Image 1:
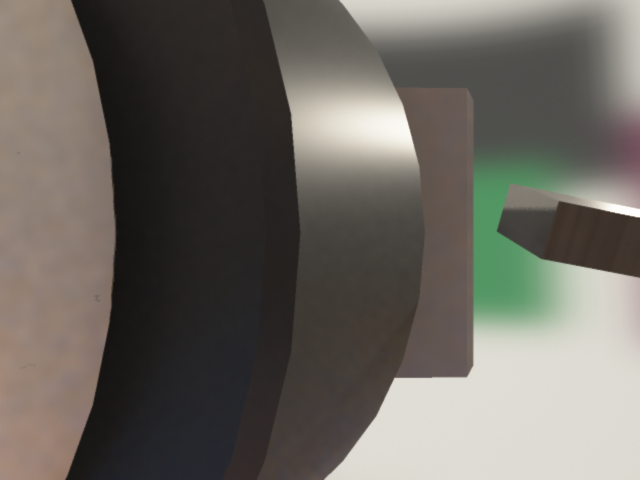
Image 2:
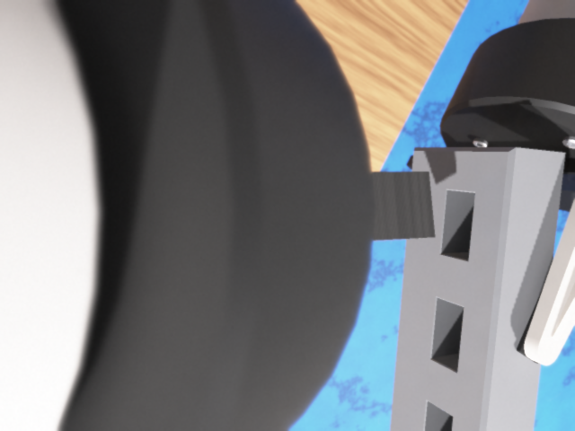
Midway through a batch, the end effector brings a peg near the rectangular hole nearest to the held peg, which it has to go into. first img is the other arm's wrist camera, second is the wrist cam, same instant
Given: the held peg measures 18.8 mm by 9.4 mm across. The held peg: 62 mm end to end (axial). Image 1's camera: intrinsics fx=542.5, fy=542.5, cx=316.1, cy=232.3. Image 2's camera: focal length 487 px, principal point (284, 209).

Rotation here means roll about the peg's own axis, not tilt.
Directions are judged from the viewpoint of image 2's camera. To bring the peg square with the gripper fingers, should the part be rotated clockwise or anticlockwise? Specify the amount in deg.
6.4° clockwise

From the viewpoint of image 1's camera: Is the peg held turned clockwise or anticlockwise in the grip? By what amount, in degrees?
6.4° clockwise

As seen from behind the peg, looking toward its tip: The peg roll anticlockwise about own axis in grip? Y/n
Yes

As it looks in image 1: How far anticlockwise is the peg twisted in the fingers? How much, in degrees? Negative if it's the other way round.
-6.4
